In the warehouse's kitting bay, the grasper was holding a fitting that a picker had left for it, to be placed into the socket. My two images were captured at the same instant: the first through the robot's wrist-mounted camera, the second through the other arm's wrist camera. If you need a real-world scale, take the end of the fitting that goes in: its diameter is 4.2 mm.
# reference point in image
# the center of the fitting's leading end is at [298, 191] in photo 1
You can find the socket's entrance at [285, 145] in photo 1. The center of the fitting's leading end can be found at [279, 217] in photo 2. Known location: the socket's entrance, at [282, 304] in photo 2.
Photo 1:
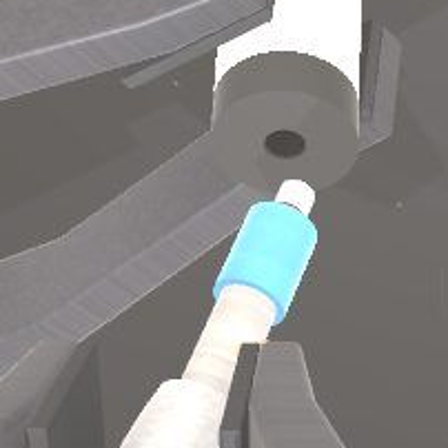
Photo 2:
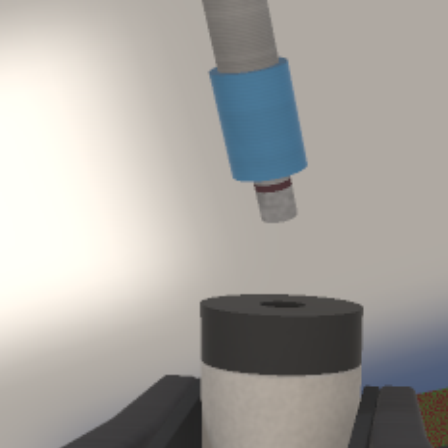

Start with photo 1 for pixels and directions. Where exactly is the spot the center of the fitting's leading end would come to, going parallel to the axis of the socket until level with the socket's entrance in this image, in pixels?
[300, 130]

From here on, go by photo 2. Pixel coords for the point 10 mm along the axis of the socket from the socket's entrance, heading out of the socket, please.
[283, 216]

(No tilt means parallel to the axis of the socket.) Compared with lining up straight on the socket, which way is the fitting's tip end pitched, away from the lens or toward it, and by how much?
Away from the lens, 14°

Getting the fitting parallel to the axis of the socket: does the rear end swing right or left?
Right

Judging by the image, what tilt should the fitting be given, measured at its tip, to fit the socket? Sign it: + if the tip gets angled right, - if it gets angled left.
-12°

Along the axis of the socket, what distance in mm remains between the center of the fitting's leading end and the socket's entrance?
10 mm

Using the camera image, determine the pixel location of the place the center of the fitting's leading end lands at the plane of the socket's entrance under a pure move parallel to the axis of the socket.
[279, 300]

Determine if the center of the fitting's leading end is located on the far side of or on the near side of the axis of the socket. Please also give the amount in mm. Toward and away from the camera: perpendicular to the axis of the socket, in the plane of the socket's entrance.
Far side, 3 mm

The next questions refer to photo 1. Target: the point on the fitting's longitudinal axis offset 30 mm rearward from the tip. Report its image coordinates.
[206, 397]

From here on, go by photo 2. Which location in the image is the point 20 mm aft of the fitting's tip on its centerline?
[242, 36]

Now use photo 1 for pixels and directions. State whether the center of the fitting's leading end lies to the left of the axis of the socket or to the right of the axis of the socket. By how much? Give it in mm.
Right, 2 mm

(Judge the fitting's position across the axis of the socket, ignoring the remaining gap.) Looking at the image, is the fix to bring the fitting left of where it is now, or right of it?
The fix is to bring it left.

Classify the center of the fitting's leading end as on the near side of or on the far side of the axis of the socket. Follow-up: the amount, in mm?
Near side, 3 mm

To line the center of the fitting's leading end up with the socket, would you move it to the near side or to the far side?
Far side
